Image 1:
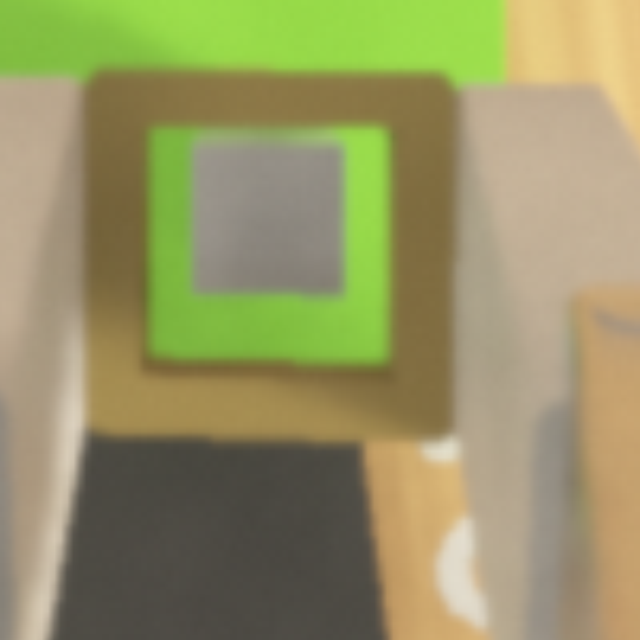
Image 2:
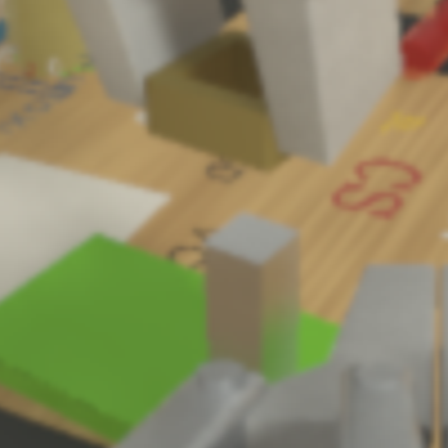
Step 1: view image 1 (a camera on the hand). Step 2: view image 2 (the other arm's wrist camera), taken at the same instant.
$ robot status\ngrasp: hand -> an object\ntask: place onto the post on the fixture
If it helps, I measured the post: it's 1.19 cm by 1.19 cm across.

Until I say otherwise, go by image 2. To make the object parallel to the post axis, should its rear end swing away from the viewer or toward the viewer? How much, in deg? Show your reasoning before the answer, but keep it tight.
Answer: If it were straight, the object would be seen about 63° from end-on
It's seen about 63° from end-on
Its rear end leans 63 - 63 = 0°
Answer: 0 deg
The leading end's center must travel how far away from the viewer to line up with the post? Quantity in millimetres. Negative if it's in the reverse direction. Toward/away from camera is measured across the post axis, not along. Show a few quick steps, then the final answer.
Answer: Leading end at [249, 123], post at [251, 237]
Gap along the axis ≈ 21.7 mm
Pushed straight on, it lands at [251, 237]
Its miss has a component of 0.0 px toward the viewer
Scale that way ≈ 3.19 px/mm
Offset = 0.0 / 3.19 = 0.0 mm
Answer: 0.0
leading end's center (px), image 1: [267, 241]
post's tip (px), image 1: [268, 219]
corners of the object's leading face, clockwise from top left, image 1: [95, 67], [444, 70], [443, 420], [93, 409]
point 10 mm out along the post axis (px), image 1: [268, 228]
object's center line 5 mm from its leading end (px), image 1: [267, 247]
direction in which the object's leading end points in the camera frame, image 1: [0.15, 0.03, 0.99]
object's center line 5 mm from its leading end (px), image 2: [248, 95]
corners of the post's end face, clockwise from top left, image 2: [202, 242], [242, 211], [299, 231], [261, 264]
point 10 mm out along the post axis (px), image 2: [250, 186]
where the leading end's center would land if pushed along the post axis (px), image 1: [267, 220]
